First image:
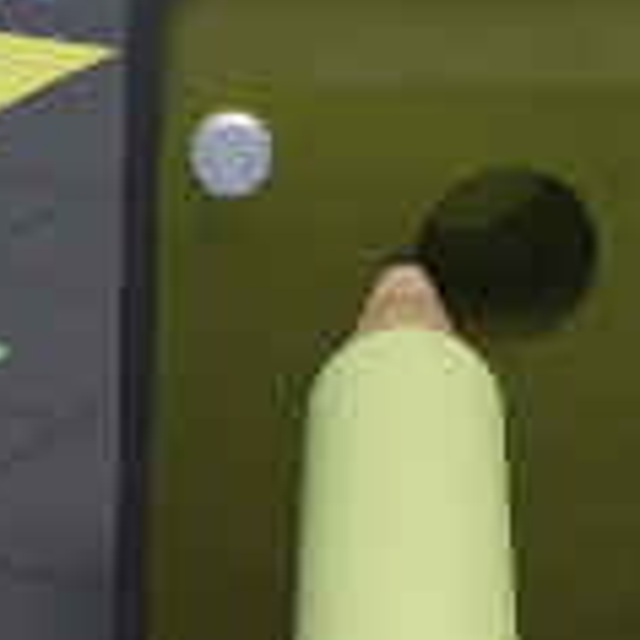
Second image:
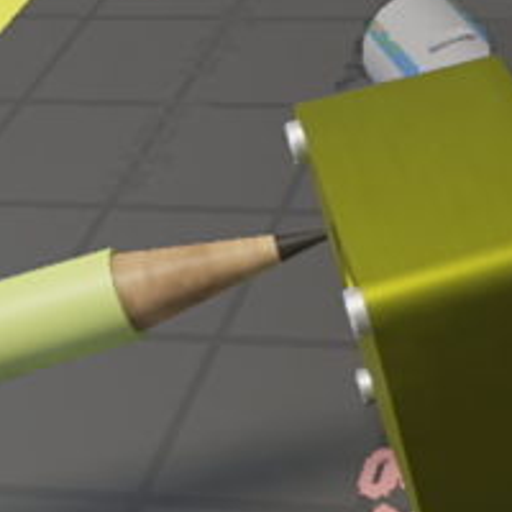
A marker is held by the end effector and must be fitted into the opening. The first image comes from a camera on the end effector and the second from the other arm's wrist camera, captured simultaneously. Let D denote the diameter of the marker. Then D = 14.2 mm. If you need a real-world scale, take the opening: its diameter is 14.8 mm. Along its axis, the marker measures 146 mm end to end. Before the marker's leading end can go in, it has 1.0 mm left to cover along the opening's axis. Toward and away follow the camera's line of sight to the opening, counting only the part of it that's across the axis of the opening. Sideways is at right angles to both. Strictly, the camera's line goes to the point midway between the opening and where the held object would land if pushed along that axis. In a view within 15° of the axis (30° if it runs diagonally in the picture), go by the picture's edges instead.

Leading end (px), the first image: (403, 252)
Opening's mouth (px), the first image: (505, 257)
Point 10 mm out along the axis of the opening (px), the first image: (520, 298)
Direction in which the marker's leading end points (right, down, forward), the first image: [0.10, -0.61, 0.79]
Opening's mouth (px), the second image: (345, 268)
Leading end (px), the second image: (326, 234)
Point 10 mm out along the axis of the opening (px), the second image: (278, 287)
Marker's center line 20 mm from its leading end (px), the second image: (197, 272)
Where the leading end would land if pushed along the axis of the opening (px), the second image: (333, 232)
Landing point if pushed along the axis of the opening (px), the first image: (402, 248)
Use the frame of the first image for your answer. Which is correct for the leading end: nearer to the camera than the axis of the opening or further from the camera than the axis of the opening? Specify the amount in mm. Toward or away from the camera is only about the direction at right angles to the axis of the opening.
3.7 mm nearer
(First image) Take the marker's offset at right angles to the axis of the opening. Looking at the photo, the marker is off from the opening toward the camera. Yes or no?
Yes
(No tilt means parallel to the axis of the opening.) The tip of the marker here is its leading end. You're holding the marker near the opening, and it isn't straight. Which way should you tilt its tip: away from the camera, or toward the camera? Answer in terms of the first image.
away
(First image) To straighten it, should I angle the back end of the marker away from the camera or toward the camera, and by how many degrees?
Toward the camera, 3 degrees
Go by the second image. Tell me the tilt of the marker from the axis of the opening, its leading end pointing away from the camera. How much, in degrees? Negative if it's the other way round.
-7
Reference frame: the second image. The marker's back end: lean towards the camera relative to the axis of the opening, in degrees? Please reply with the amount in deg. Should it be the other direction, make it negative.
-7
